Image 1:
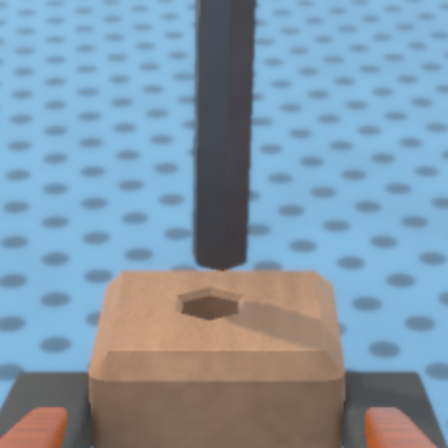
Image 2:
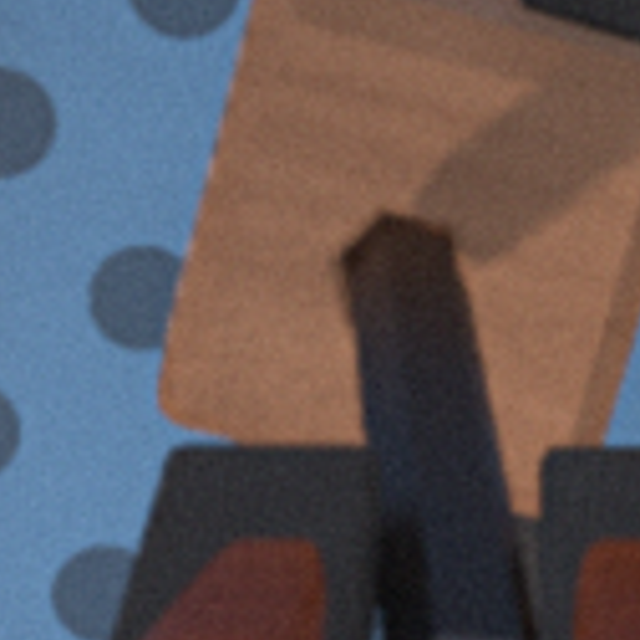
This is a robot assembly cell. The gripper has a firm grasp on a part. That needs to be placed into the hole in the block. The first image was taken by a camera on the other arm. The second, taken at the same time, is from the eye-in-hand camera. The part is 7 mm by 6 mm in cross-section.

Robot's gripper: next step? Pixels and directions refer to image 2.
Twist the part 9 deg clockwise, as seen from its rear end. Move the part 0.0011 m away from the camera. Then slide it straight in.
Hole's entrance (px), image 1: (210, 303)
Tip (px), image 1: (219, 260)
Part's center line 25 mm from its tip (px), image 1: (224, 47)
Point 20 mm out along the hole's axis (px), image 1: (207, 140)
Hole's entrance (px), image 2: (401, 274)
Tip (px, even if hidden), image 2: (408, 284)
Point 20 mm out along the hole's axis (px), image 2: (404, 383)
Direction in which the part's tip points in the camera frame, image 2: [-0.06, -0.32, 0.95]
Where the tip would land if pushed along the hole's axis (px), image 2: (407, 256)
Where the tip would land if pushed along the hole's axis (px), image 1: (219, 303)
